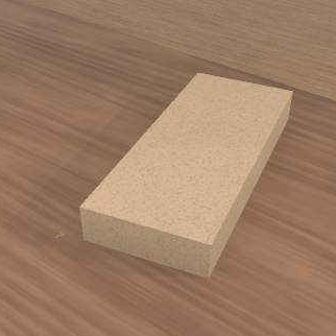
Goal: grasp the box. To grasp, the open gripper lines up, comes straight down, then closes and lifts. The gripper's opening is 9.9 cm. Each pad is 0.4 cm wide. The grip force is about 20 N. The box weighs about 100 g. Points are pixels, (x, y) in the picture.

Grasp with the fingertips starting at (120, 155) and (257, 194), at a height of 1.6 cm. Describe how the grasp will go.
It's held firmly, and lifts cleanly.
